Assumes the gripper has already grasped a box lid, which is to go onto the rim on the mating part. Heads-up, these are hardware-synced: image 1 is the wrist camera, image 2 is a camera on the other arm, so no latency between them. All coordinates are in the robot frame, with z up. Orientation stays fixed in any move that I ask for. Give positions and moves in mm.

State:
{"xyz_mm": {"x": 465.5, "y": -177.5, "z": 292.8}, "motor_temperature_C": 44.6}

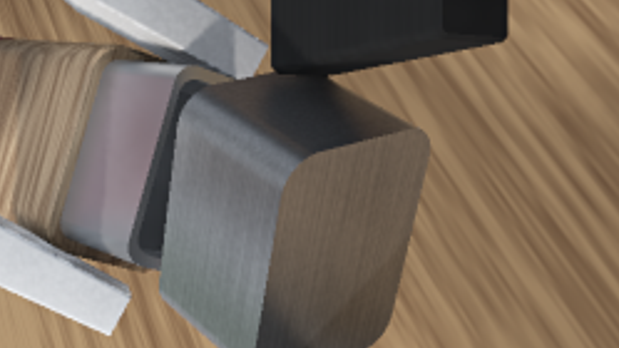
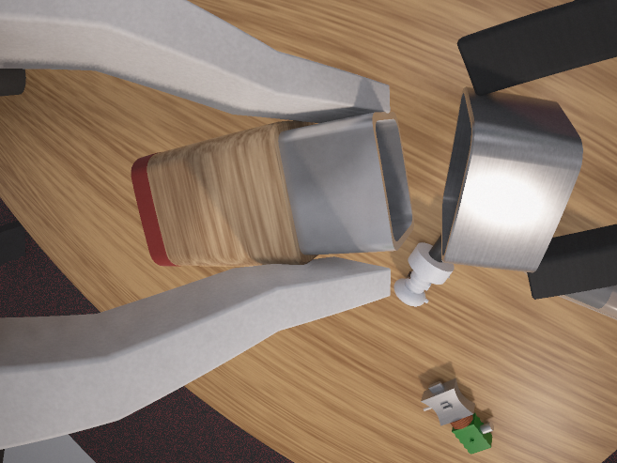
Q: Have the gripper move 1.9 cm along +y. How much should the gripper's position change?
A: {"x": 0.0, "y": 19.0, "z": 0.0}

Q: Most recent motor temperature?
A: 44.6 C
